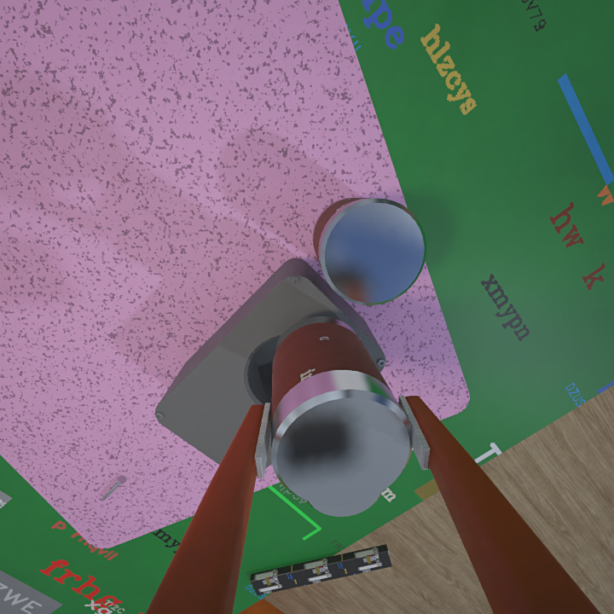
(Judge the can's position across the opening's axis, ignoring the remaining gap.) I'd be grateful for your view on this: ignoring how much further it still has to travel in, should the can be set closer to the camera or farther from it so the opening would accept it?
farther
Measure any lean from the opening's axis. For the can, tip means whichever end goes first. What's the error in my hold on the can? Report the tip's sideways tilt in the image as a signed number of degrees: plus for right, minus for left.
-3°
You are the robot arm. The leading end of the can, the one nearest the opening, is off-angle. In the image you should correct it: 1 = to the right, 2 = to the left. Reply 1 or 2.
1
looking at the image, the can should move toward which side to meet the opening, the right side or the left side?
the left side
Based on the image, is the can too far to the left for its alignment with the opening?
No
